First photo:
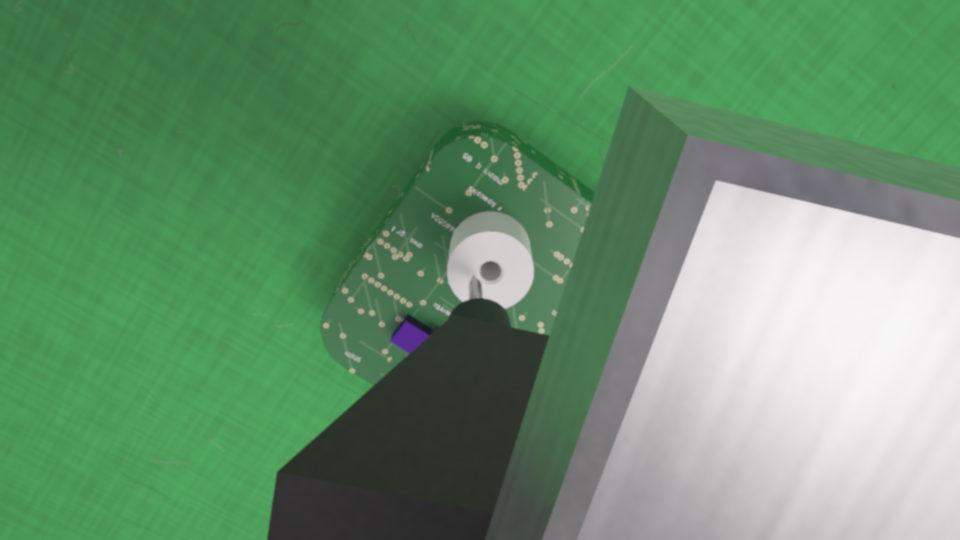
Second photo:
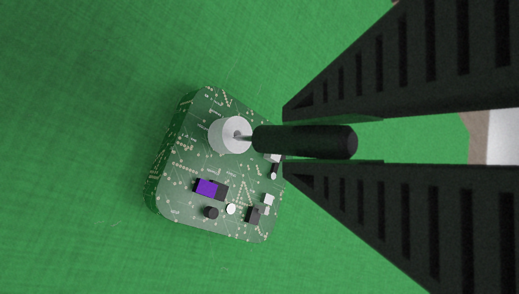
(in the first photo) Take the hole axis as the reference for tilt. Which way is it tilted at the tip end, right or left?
left
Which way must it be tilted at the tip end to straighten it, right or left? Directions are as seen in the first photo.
right
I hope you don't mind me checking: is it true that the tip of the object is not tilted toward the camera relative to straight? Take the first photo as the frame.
No
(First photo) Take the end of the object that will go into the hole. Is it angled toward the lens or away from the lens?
Toward the lens
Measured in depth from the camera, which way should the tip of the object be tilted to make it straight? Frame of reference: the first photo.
Away from the camera
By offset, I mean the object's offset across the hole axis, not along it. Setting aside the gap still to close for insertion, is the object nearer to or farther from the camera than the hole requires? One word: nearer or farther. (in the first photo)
farther
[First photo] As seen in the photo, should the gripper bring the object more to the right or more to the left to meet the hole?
It should bring it more to the right.
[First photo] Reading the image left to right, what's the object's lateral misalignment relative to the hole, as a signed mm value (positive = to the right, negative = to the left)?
-3.3 mm
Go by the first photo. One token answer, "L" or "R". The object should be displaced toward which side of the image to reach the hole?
R
